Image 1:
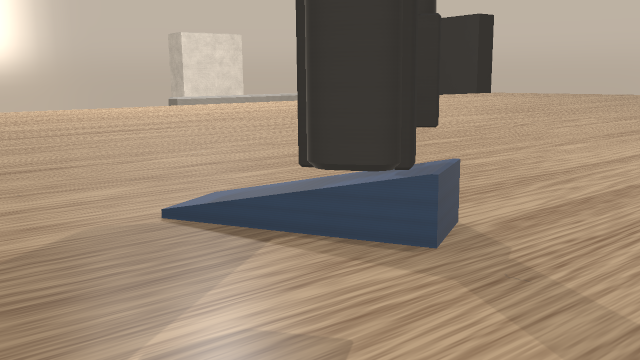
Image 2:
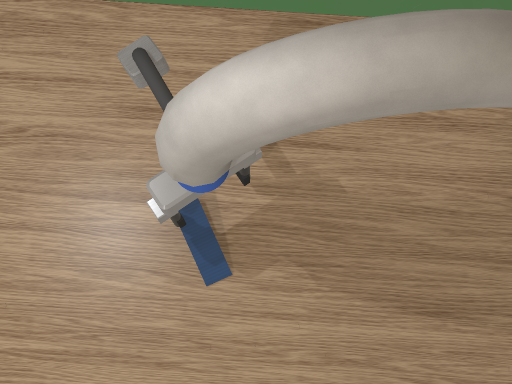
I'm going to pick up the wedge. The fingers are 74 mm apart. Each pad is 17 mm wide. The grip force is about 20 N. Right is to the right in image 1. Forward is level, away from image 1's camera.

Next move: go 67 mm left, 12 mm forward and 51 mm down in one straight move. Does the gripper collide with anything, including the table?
Yes.
